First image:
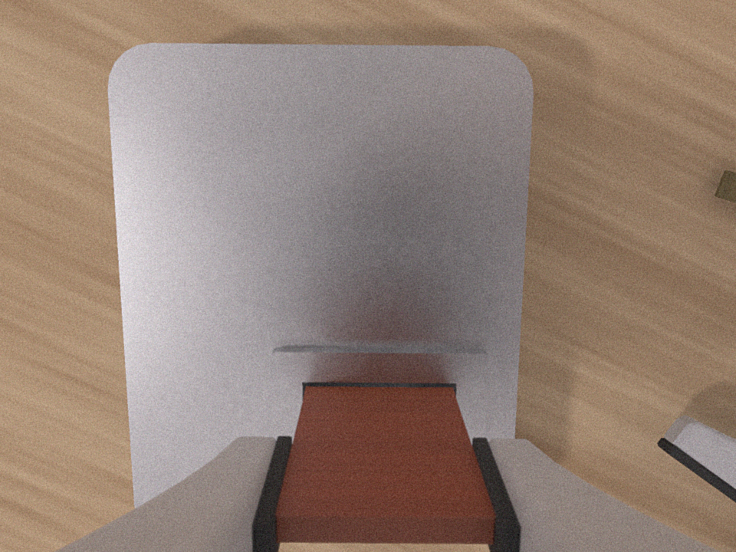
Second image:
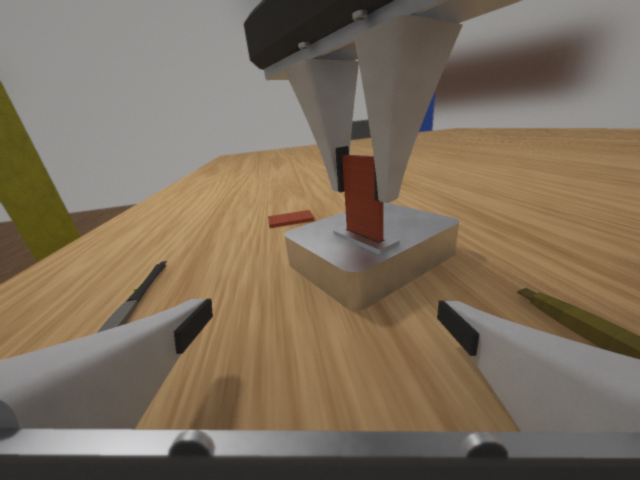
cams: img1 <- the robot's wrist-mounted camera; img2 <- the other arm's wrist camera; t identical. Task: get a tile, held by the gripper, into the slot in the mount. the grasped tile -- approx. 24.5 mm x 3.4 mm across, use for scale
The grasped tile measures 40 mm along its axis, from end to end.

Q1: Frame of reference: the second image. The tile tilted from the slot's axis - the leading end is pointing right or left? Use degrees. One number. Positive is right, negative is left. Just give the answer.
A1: 0.0
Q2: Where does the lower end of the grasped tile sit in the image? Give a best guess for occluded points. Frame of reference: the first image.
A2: [379, 396]
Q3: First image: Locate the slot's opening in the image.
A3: [379, 396]
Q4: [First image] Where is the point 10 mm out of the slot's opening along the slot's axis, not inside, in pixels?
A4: [380, 420]
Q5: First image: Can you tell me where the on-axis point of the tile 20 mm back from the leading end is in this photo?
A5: [381, 449]
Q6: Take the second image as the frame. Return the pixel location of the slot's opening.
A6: [364, 234]
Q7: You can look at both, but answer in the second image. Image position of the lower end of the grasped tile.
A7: [364, 234]
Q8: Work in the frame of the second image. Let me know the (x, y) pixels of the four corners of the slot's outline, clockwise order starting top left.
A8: [345, 229], [351, 227], [385, 240], [378, 243]
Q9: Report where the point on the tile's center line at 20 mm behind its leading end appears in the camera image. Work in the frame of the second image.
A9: [362, 198]
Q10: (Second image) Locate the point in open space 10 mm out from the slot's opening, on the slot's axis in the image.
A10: [363, 217]
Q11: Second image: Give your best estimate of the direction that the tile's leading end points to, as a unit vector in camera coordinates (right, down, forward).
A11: [0.10, 0.91, 0.41]
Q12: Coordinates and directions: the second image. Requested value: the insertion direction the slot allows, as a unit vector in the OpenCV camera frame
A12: [0.10, 0.91, 0.41]
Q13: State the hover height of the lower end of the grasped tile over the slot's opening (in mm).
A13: 0
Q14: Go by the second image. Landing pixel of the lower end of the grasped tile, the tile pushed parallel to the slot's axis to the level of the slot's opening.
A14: [364, 234]
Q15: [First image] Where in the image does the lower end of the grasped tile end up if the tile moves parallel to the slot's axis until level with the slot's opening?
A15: [379, 396]
